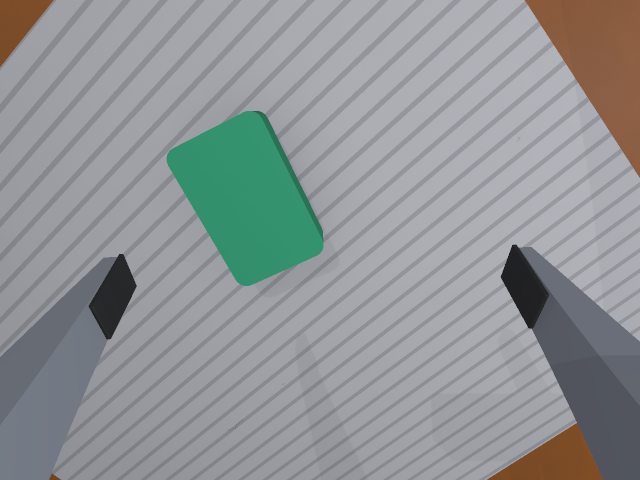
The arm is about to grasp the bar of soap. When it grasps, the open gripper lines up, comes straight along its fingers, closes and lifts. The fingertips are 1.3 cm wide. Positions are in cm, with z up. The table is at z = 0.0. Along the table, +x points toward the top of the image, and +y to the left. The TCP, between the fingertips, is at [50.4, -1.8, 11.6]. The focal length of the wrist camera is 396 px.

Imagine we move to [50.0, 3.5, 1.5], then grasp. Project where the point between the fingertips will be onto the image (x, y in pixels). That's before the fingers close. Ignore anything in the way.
[217, 202]

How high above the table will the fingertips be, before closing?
1.5 cm

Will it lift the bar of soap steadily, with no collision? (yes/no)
yes

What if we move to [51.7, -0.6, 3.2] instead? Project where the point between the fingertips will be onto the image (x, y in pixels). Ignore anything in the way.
[292, 176]

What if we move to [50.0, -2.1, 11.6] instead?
[330, 276]

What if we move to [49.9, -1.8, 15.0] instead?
[322, 347]

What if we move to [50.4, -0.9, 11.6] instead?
[288, 265]

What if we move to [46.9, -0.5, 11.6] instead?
[278, 368]

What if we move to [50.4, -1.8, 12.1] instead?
[318, 271]

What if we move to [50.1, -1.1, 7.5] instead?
[301, 234]

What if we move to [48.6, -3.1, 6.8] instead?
[350, 262]
